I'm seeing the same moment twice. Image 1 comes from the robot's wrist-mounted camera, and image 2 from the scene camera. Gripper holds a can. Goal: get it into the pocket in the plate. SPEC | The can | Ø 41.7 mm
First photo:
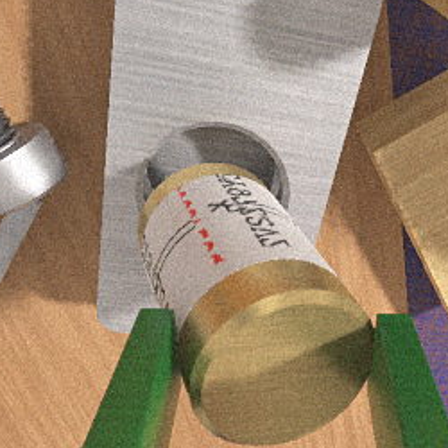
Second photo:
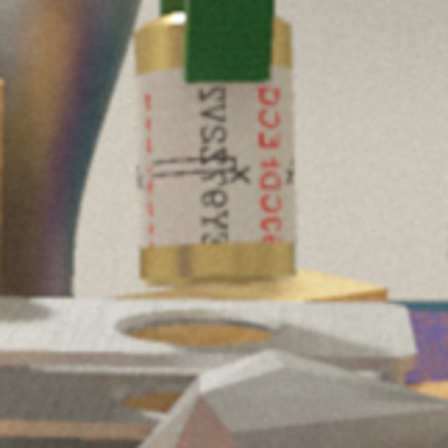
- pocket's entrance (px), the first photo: [214, 197]
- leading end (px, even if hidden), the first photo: [207, 227]
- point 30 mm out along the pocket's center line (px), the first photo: [218, 246]
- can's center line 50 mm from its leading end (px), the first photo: [260, 325]
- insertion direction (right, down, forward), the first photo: [-0.13, -0.57, 0.81]
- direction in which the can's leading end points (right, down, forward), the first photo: [-0.34, -0.55, 0.76]
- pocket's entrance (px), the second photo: [200, 326]
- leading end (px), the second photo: [217, 285]
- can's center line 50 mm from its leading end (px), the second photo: [213, 97]
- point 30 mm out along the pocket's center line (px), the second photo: [201, 216]
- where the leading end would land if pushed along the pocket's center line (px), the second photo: [217, 328]
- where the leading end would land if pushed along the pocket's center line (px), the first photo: [206, 209]
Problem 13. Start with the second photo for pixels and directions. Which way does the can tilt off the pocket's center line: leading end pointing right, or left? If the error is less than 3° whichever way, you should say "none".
none
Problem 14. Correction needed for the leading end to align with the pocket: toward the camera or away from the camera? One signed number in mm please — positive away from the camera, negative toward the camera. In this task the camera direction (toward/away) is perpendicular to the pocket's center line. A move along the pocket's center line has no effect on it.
2
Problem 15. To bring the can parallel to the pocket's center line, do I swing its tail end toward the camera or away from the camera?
toward
